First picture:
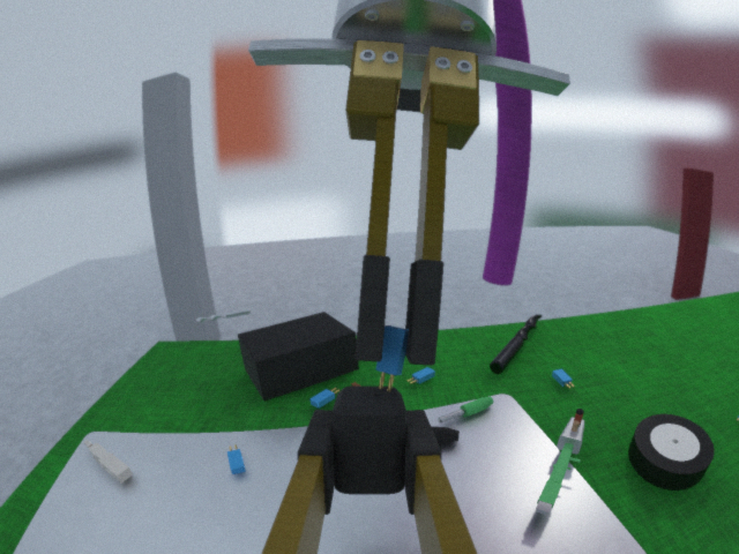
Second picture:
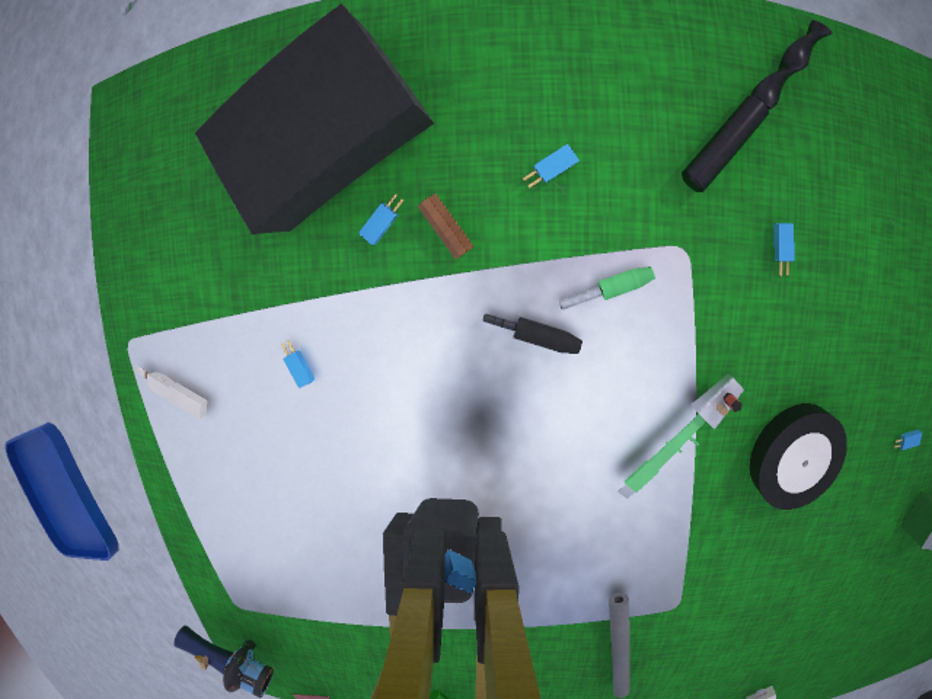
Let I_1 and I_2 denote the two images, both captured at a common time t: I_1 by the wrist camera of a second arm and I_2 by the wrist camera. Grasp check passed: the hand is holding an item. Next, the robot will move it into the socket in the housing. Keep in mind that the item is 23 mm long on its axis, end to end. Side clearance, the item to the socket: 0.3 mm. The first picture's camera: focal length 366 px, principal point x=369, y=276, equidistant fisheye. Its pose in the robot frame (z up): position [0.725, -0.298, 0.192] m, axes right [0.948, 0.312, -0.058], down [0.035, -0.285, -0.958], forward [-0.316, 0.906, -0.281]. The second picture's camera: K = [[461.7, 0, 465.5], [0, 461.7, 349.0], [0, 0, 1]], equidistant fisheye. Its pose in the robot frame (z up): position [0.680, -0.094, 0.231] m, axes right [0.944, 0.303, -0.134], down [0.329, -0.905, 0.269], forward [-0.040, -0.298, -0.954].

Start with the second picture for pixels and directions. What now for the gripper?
Swing the item's rear end 11° left and 3° away from the camera, pivoting on its tip. Twist it 29° counterclockwise, as seen from its rear end. Move the item 3 mm left and 5 mm away from the camera. Then push it straight in.
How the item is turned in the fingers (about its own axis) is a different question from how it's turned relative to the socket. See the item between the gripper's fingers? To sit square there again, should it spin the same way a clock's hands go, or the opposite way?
It should spin the opposite way to a clock's hands, by 29°.
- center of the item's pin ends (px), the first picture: x=384, y=389
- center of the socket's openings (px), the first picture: x=372, y=394
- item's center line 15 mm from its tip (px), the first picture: x=393, y=348
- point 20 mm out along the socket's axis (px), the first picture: x=372, y=337
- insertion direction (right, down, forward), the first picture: [0.00, 1.00, -0.05]
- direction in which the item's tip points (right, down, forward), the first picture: [-0.19, 0.98, -0.05]
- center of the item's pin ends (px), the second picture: x=454, y=552
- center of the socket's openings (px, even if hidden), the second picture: x=440, y=563
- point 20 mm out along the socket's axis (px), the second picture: x=431, y=590
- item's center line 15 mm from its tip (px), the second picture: x=459, y=571
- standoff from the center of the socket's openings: 1 mm
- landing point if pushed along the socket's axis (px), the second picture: x=454, y=552
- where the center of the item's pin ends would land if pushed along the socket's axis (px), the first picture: x=384, y=391
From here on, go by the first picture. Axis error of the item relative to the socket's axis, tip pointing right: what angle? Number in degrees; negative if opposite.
-11
